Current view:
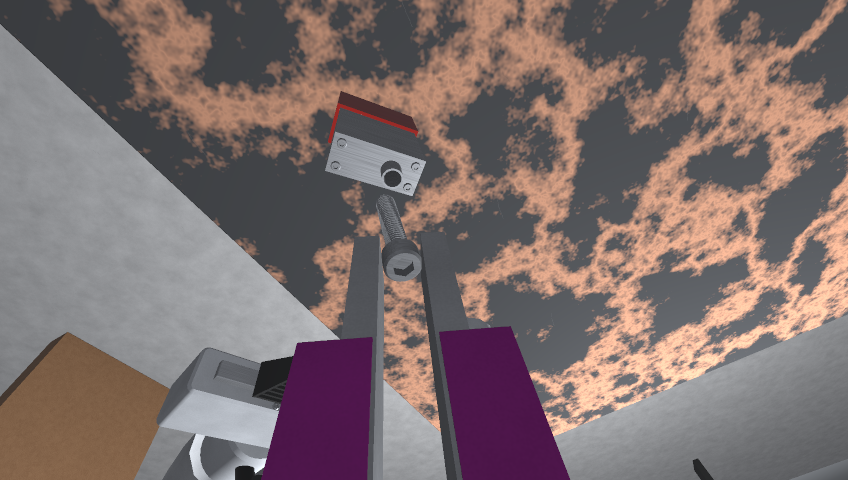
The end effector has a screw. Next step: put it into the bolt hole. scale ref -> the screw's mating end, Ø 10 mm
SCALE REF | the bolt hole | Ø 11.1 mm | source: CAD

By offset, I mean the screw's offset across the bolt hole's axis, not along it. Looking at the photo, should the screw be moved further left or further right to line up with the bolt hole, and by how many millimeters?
Further right, 6.2 mm

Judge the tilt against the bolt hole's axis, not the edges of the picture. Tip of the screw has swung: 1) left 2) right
1

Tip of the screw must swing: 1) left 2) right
2

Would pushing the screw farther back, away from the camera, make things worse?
No

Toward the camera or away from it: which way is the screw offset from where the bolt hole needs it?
Toward
